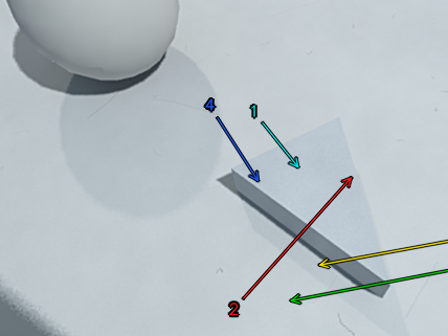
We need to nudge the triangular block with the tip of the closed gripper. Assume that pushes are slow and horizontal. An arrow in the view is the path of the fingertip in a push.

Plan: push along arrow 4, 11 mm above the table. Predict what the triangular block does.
It slides, and turns counterclockwise by about 25° (seen from above).
